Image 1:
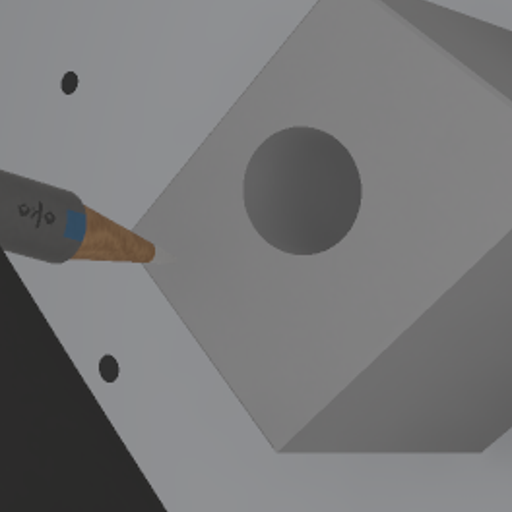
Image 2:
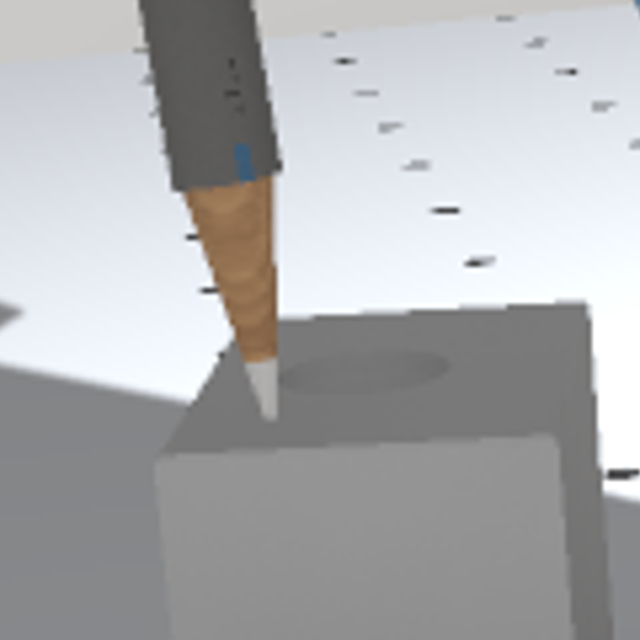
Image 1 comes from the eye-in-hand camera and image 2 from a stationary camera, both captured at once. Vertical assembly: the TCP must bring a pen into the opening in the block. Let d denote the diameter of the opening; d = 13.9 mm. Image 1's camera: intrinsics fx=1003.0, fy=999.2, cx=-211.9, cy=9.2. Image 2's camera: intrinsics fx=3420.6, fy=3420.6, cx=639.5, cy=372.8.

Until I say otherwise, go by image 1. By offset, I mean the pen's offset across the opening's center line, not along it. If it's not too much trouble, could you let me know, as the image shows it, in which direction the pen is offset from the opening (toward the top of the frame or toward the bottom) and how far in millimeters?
Toward the bottom of the frame, 10.0 mm

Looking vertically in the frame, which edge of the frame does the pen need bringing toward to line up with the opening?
The top edge

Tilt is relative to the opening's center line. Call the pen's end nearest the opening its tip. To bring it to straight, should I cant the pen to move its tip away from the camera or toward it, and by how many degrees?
Tip away from the camera, 2°

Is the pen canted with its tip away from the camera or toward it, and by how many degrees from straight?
Tip toward the camera, 2°

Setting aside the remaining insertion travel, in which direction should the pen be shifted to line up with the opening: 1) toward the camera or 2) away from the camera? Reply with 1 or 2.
1

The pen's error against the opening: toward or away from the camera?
Away

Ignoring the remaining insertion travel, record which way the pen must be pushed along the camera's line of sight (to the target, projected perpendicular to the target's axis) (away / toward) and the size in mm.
Toward, 14.5 mm

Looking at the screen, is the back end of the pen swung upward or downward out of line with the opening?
upward

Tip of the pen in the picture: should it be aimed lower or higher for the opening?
higher
